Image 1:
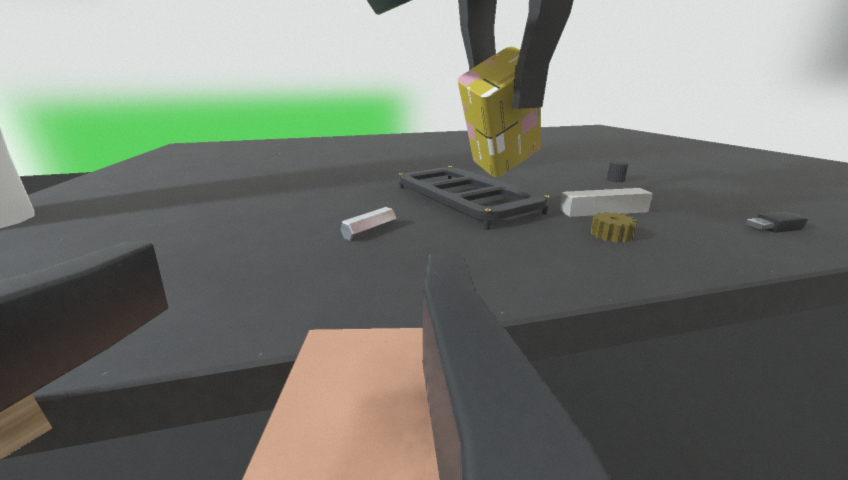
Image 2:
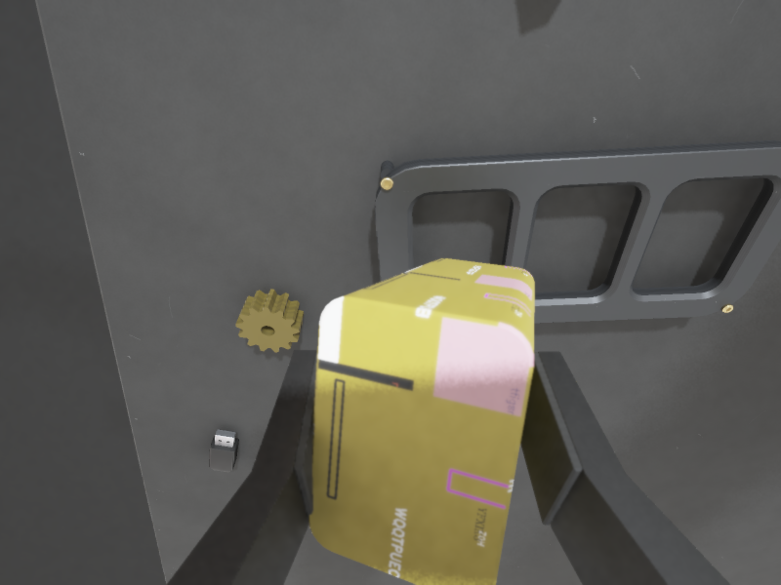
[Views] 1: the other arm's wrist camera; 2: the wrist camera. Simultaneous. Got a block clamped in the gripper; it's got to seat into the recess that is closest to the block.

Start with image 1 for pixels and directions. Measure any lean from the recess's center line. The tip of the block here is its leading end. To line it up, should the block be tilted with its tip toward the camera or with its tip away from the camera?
Tilt it 33° with its tip toward the camera.
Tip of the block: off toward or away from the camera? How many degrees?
Away, 33°
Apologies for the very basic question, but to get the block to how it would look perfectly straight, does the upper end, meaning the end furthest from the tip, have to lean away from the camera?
Yes
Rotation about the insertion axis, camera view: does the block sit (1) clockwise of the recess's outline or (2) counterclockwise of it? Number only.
1
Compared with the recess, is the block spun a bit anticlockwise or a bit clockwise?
clockwise
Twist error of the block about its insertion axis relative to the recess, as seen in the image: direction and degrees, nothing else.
clockwise 4°
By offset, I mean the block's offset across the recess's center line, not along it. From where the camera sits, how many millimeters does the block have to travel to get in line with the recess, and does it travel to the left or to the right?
6.6 mm, to the left
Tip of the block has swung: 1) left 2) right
2
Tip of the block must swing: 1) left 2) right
1
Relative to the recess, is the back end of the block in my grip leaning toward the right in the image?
No
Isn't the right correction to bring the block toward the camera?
Yes
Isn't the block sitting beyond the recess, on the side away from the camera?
Yes
